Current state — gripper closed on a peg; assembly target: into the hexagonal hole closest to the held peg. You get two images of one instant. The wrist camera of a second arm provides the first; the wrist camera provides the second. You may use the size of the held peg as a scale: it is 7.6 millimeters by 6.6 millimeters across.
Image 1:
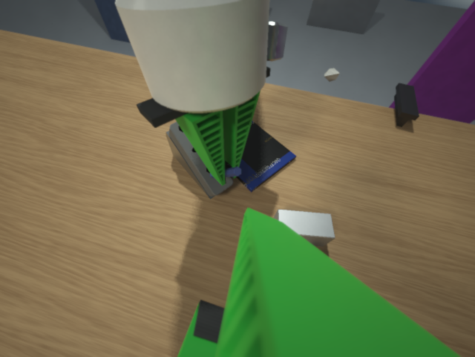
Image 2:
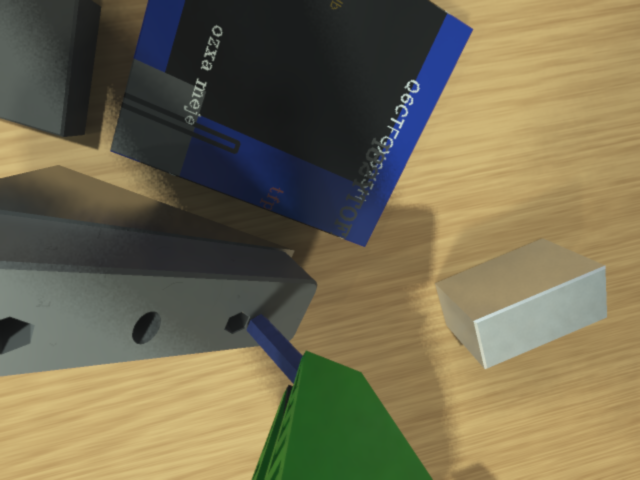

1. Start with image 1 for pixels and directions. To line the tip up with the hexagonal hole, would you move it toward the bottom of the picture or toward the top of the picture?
up

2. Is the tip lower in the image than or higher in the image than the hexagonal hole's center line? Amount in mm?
5 mm lower

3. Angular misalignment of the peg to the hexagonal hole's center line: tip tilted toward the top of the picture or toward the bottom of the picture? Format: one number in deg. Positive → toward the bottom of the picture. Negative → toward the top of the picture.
-6

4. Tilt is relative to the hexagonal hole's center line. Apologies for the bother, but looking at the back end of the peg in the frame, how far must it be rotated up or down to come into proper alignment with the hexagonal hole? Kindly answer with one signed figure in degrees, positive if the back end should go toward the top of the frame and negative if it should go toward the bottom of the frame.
+6°

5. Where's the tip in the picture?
(213, 174)

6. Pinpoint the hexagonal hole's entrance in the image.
(209, 169)

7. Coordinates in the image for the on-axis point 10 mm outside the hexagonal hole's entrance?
(211, 167)

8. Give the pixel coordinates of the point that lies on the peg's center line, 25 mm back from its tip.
(221, 173)

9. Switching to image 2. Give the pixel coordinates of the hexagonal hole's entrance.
(237, 323)

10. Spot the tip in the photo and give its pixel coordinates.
(256, 323)

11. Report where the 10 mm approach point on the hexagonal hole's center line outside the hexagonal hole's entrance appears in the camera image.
(251, 345)

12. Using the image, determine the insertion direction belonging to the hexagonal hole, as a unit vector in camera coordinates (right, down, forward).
[-0.58, -0.46, 0.67]

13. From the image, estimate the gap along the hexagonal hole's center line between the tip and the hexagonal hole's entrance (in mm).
1

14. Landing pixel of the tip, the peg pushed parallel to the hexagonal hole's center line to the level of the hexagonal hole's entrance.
(255, 322)

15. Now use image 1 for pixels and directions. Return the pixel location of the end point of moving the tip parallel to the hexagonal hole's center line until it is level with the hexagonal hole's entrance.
(212, 174)

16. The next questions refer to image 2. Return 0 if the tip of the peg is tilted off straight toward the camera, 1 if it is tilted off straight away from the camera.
0

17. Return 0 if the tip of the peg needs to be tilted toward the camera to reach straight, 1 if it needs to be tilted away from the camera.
1

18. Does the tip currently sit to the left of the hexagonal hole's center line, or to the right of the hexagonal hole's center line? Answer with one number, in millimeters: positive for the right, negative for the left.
5
